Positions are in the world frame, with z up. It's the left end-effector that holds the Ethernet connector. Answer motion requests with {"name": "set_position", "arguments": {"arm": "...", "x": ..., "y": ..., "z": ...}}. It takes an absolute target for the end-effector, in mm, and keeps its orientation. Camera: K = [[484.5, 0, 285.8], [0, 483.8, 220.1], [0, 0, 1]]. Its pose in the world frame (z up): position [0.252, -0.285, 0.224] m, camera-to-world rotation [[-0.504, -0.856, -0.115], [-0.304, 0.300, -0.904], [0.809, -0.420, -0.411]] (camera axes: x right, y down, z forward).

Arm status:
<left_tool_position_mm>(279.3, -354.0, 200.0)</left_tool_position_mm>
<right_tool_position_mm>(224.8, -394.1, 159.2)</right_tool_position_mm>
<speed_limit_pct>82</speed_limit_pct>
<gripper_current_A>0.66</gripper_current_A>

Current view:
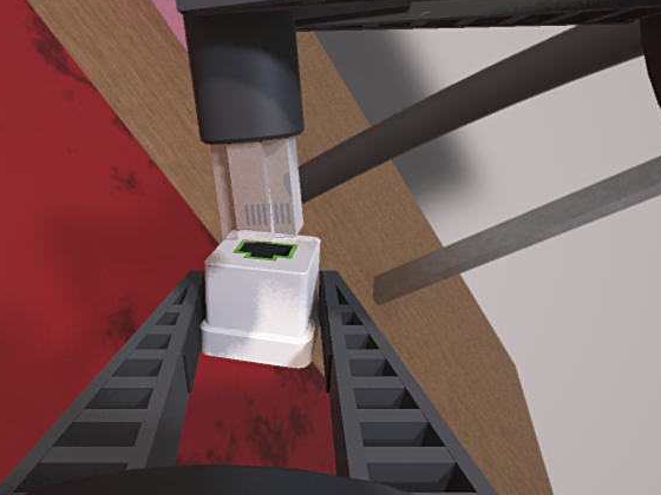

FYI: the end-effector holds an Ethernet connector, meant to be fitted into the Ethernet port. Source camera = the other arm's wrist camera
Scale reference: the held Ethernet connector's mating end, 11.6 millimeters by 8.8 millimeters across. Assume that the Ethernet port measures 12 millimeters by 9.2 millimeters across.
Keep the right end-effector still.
{"name": "set_position", "arguments": {"arm": "right", "x": 224.8, "y": -394.1, "z": 159.2}}
